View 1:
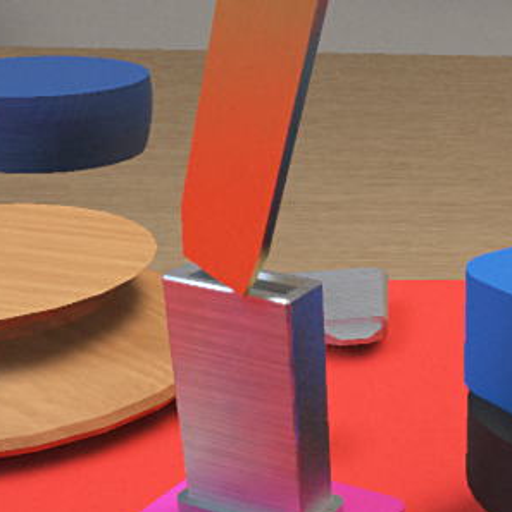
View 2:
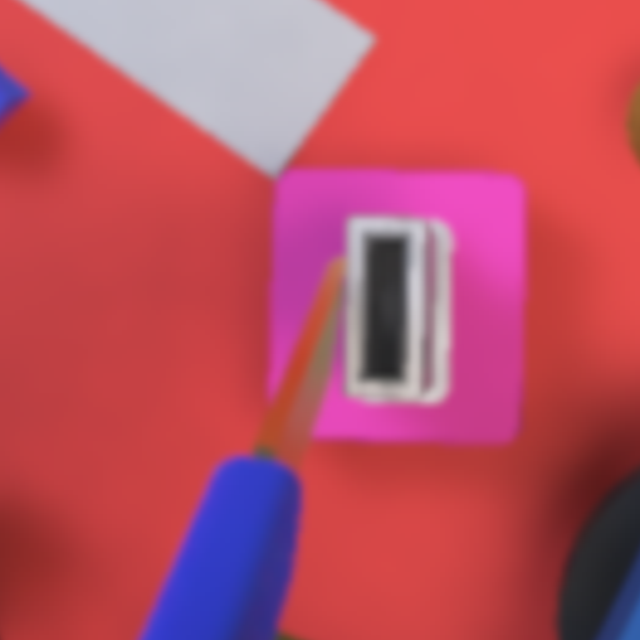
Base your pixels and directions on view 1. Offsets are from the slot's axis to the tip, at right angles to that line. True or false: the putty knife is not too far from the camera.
True

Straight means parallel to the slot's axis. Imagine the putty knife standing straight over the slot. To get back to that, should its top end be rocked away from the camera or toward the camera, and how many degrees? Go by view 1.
Away from the camera, 13 degrees.

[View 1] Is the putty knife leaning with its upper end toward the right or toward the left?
Its upper end is leaning toward the right.

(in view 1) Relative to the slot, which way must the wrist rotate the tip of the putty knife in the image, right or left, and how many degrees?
Right, 14 degrees

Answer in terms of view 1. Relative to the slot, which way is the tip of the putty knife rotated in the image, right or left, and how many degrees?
Left, 14 degrees

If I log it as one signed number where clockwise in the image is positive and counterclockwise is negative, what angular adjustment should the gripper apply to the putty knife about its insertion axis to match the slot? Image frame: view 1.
-8°

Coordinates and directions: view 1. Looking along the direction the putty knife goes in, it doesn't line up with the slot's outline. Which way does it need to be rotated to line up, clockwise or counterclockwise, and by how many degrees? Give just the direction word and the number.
counterclockwise 8

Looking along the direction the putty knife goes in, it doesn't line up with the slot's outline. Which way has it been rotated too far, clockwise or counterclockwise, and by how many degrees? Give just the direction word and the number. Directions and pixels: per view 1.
clockwise 8

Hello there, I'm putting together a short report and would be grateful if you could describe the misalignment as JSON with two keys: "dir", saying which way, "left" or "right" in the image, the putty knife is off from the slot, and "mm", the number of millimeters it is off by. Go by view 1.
{"dir": "left", "mm": 3.9}

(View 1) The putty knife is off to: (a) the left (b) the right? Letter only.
a

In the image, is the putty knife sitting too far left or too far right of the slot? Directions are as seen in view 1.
Left
